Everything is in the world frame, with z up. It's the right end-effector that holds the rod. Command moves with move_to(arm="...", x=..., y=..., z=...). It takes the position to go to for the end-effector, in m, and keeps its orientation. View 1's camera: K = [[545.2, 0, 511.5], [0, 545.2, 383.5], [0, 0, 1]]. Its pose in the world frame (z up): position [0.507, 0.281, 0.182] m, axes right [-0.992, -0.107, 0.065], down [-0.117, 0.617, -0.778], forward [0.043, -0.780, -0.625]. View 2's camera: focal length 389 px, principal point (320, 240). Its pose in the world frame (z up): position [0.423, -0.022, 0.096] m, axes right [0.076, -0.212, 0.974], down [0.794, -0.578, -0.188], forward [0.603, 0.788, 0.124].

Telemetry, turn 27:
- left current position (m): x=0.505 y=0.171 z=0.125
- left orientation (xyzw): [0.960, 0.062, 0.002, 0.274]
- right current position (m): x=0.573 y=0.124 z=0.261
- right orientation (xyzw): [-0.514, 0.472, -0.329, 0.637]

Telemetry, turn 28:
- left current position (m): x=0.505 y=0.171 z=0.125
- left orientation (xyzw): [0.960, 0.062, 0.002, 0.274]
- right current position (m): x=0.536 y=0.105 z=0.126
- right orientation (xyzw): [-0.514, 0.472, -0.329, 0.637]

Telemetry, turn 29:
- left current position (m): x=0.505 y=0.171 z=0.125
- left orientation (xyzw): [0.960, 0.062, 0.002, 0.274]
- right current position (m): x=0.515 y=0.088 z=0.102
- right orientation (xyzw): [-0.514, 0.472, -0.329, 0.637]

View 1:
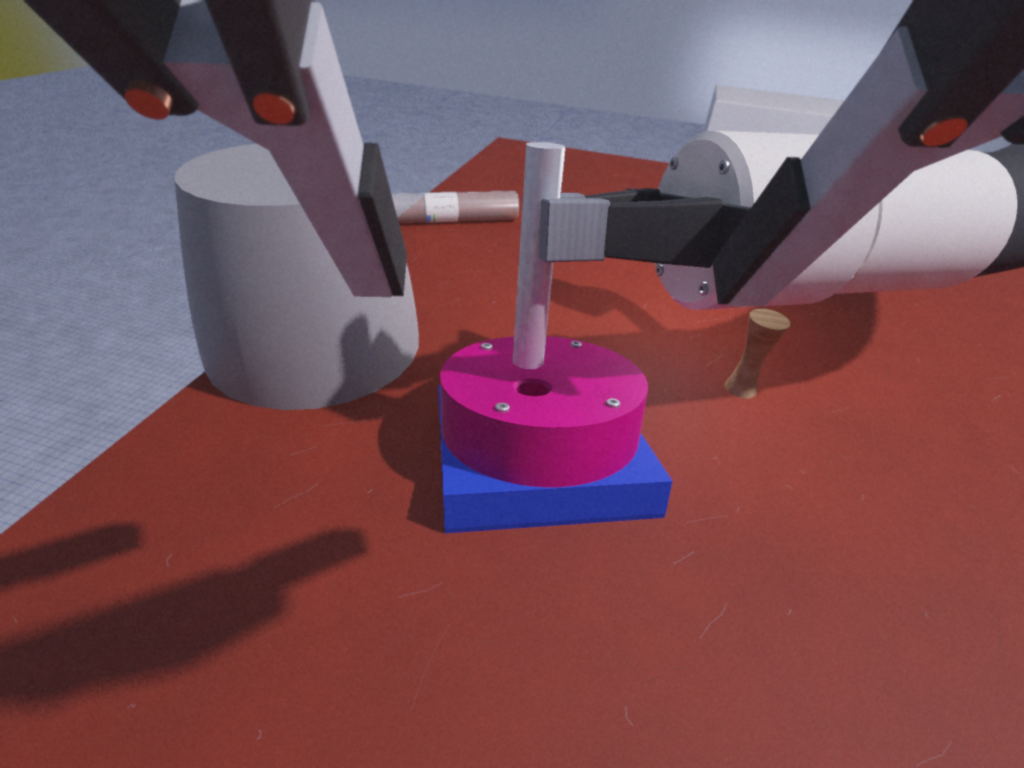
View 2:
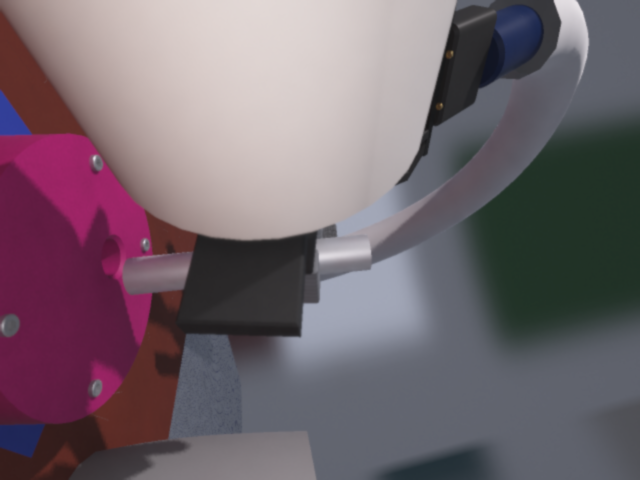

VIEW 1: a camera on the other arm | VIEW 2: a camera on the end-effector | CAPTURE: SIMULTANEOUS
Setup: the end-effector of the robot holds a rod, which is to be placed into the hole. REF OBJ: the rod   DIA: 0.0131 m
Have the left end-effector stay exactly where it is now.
move_to(arm="left", x=0.505, y=0.171, z=0.125)
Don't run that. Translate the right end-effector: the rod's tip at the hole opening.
move_to(arm="right", x=0.512, y=0.097, z=0.096)
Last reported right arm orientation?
[-0.514, 0.472, -0.329, 0.637]
